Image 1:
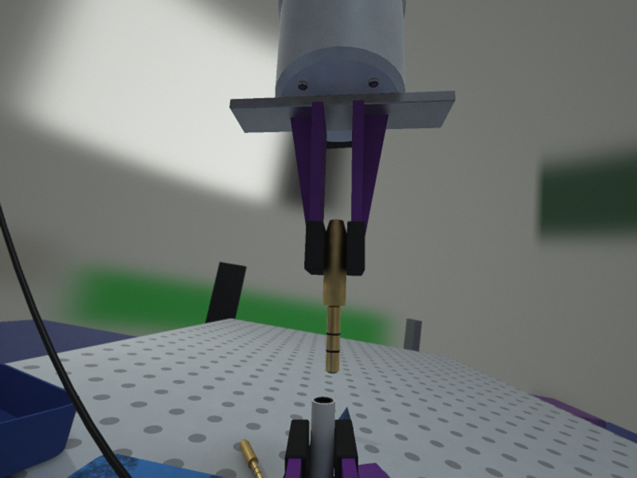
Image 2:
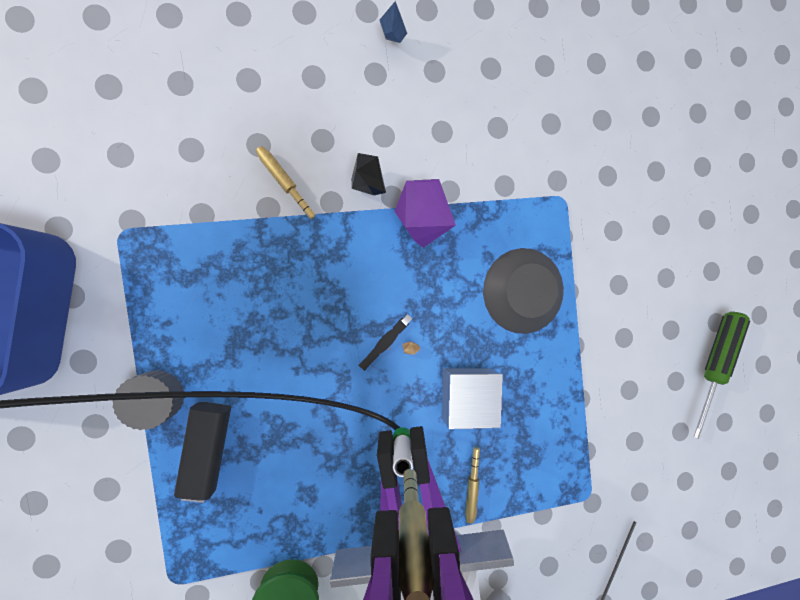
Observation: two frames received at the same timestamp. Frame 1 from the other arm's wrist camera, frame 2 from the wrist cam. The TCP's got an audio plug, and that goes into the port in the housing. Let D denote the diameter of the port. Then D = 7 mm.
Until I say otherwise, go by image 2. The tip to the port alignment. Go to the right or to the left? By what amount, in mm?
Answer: 3.4 mm left
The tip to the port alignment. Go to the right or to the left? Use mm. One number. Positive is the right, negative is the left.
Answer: -3.4
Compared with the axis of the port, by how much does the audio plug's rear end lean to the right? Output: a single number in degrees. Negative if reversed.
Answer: 0.4
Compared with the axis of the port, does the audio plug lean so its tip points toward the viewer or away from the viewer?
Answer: toward
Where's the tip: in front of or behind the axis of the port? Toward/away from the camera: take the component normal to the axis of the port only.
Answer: in front
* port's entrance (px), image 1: x=323, y=400
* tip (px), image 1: x=332, y=372
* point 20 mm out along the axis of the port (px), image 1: x=324, y=352
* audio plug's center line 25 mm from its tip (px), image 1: x=333, y=315
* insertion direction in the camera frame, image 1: [-0.03, 0.98, -0.20]
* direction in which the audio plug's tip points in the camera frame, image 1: [-0.04, 0.99, -0.16]
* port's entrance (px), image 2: x=402, y=467
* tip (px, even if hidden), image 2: x=409, y=474
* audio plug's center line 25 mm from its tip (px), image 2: x=411, y=505
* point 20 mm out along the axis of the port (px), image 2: x=403, y=487
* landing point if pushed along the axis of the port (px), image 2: x=409, y=463
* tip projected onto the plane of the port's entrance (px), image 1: x=331, y=399
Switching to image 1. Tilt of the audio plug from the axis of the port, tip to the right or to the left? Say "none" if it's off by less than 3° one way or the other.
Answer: none
